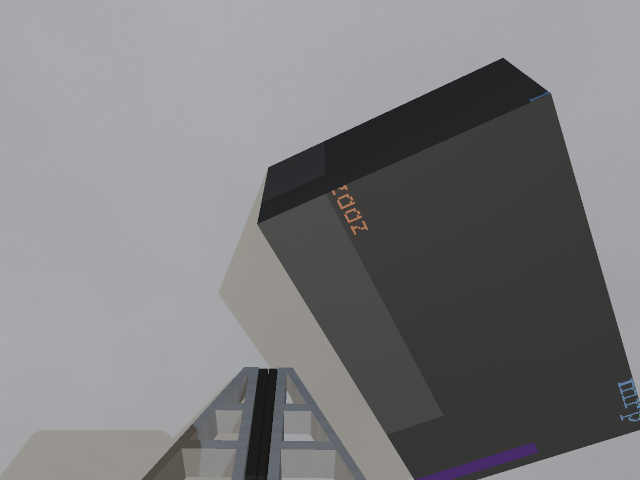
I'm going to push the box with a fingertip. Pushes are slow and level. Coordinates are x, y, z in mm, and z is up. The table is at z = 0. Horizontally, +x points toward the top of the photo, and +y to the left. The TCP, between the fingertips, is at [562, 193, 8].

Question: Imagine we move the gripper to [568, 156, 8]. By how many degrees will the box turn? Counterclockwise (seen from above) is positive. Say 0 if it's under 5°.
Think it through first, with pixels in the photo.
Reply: The push goes from [268, 376] to [424, 355].
In the photo, it goes mostly right.
The center of mass is at [459, 299]. Projected to the push's height, it's at [455, 287].
The push's line passes below the center of mass.
Pushing right, below the center of mass, turns it counterclockwise.
Answer: 27

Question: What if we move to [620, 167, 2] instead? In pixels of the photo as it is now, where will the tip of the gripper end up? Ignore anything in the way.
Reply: [388, 138]
